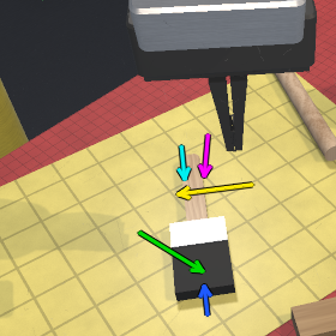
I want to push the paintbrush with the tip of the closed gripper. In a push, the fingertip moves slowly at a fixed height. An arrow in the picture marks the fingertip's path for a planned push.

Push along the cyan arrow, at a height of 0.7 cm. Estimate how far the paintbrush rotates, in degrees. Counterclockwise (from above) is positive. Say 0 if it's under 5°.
0
